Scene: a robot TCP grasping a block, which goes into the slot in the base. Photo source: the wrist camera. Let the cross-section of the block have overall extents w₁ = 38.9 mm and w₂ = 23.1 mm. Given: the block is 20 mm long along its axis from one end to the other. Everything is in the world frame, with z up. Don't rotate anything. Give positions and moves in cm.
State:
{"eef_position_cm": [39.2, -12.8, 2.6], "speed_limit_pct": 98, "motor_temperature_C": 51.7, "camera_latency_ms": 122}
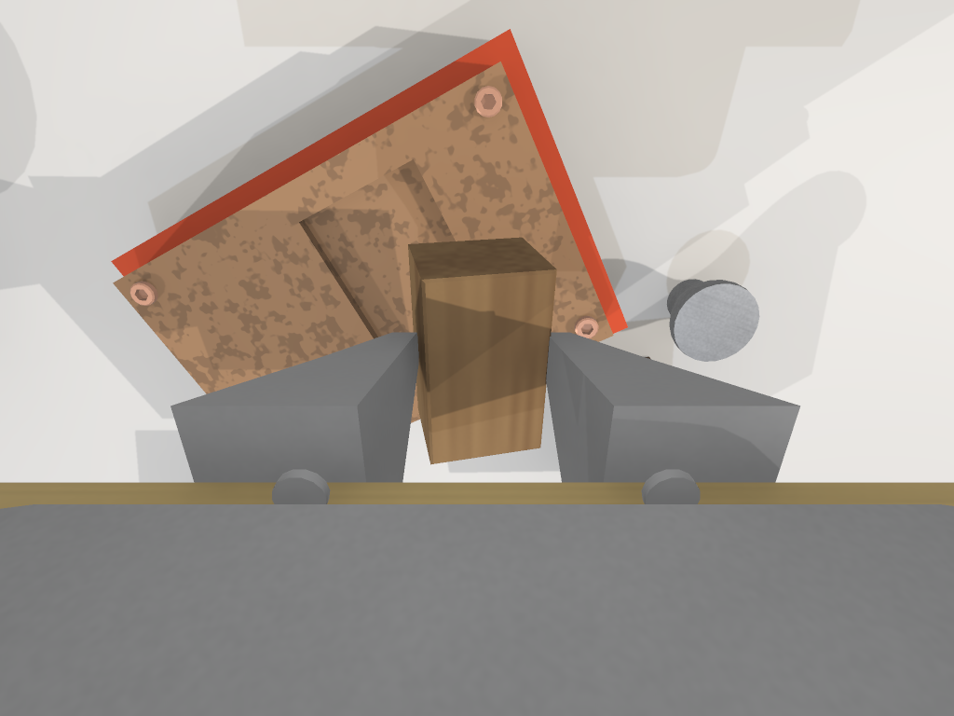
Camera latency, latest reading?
122 ms
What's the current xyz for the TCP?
[39.2, -12.8, 2.6]
